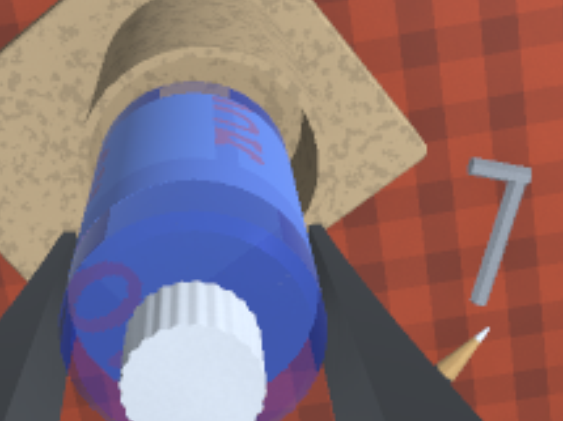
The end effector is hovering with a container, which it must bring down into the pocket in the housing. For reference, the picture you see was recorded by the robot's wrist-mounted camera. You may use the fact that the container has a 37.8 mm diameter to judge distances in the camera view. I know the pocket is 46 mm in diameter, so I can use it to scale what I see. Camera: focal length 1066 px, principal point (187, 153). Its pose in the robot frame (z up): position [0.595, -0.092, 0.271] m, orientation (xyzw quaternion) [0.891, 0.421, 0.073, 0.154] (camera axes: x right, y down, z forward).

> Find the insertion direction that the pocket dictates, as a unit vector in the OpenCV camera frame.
[0.00, -0.34, 0.94]

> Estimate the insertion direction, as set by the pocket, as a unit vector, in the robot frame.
[0.00, 0.00, -1.00]

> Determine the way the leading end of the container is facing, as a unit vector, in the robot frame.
[0.00, 0.01, -1.00]

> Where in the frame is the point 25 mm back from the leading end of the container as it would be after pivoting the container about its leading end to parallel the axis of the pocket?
(194, 218)

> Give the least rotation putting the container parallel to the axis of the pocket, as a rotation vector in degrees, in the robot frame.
[0, 0, 0]

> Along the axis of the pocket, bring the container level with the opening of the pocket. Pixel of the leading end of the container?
(193, 169)

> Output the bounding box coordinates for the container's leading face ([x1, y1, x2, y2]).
[108, 88, 278, 246]

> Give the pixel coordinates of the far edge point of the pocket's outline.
(206, 272)

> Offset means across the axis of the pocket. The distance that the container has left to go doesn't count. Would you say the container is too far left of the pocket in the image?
Yes

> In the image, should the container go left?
No

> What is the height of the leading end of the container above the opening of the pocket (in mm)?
0

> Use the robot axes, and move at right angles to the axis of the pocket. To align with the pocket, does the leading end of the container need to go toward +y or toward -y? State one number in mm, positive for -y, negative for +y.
-2

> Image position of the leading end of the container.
(193, 169)

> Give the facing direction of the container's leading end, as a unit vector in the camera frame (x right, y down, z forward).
[0.01, -0.34, 0.94]

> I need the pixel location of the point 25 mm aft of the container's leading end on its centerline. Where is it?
(193, 219)

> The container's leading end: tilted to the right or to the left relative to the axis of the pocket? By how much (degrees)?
0 degrees
